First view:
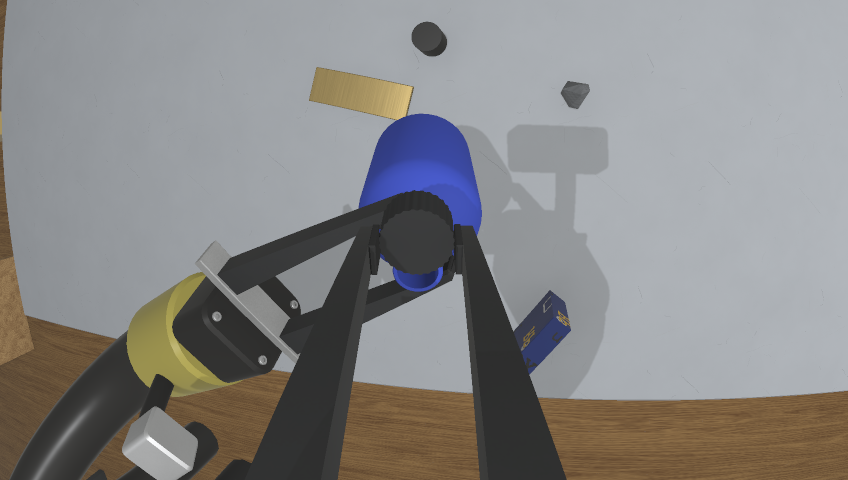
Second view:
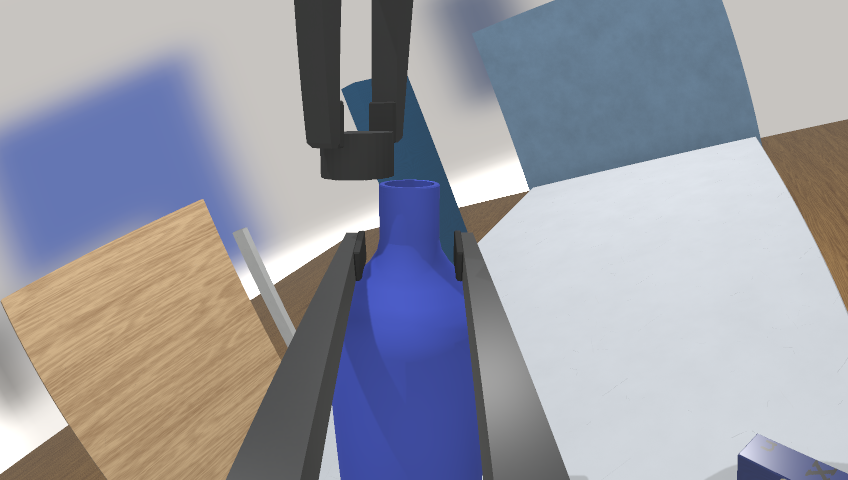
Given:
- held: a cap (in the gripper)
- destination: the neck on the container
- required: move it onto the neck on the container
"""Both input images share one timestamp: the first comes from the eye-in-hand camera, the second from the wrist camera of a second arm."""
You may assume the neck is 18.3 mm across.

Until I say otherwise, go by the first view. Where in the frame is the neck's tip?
x=417, y=271
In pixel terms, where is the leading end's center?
x=417, y=222
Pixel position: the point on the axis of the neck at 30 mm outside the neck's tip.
x=415, y=325
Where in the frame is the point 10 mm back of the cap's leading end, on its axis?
x=416, y=236
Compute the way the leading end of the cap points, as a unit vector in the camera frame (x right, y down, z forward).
[0.01, -0.50, 0.87]
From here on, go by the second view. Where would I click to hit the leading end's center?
x=357, y=175
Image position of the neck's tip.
x=409, y=183
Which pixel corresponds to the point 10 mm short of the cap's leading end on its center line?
x=357, y=144
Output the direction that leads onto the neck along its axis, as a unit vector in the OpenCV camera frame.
[-0.01, 0.97, 0.26]
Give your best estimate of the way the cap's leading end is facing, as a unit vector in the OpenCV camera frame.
[-0.01, 0.97, 0.26]
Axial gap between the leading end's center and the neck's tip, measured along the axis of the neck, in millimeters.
0.9 mm
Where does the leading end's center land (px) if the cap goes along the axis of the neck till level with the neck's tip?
x=357, y=178
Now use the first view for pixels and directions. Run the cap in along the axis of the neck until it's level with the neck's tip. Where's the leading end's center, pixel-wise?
x=417, y=220
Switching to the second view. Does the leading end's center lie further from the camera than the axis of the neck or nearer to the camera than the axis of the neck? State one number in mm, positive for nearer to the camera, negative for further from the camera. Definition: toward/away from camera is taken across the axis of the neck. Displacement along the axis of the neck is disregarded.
-13.1
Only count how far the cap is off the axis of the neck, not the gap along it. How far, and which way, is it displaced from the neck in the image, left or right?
16.1 mm left
